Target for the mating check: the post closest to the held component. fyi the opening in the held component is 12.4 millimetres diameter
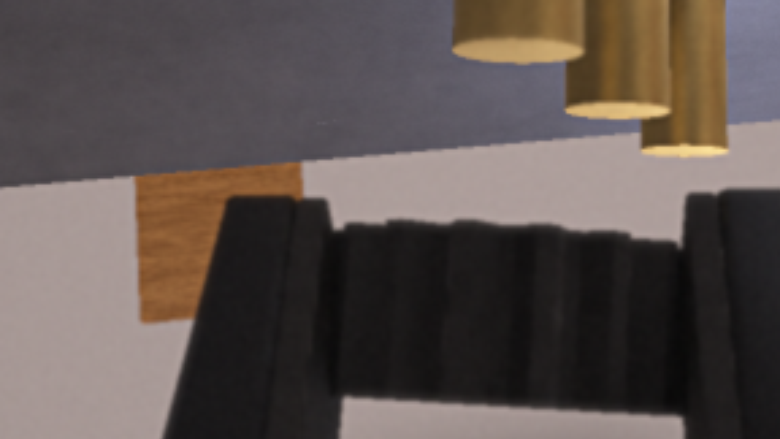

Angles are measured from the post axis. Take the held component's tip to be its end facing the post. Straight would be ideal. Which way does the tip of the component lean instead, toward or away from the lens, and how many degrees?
Away from the lens, 2°
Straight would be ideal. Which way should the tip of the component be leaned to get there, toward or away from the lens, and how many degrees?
Toward the lens, 2°
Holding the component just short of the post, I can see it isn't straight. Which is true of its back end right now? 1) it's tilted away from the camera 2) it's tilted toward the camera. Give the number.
2
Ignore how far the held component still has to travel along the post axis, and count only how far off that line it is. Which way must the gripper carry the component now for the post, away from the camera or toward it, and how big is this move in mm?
Toward the camera, 5.3 mm.
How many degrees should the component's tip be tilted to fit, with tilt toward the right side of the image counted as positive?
-3°
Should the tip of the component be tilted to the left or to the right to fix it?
The tip should be tilted to the left.
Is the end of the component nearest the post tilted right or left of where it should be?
right
